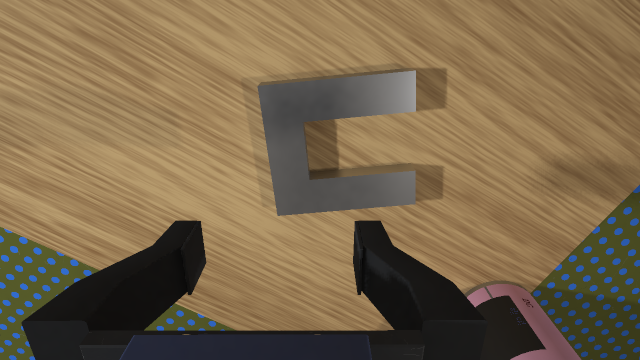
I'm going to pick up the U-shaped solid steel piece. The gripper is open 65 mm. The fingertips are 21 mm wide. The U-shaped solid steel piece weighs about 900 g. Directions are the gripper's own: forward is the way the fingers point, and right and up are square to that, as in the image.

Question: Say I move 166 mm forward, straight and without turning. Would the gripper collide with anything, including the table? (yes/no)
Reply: yes
